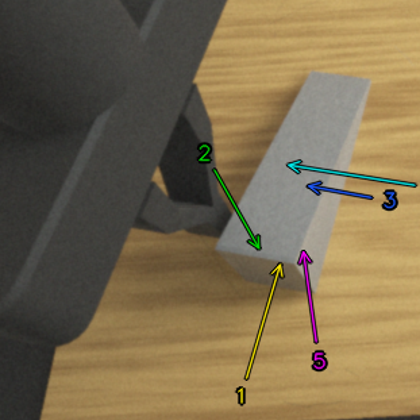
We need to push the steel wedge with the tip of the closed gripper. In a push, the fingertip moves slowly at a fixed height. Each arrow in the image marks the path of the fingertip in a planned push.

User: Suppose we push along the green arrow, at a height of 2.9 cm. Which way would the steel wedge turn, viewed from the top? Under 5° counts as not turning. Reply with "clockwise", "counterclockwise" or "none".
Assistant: counterclockwise
